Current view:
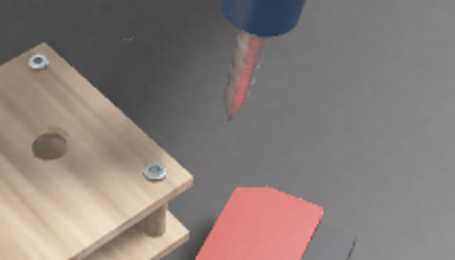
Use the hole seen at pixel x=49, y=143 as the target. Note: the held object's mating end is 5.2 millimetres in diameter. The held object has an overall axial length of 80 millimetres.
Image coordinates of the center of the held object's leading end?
(228, 119)
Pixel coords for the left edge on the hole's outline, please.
(31, 143)
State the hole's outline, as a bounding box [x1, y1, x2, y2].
[31, 129, 67, 157]
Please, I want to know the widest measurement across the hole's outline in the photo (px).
36 px
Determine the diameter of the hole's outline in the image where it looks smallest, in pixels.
27 px
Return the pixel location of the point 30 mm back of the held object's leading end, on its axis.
(261, 7)
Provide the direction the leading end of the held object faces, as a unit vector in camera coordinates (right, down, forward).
[-0.06, 0.57, 0.82]
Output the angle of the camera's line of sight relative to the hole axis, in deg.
42 degrees
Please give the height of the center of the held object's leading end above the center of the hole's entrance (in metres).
0.0050 m
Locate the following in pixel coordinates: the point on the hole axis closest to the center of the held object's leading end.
(46, 127)
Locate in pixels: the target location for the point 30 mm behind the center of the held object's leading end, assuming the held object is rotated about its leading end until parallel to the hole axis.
(240, 3)
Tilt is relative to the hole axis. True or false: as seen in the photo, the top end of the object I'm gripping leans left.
False
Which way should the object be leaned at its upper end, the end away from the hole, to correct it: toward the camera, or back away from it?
Back away from it
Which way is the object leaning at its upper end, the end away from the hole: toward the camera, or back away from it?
Toward the camera
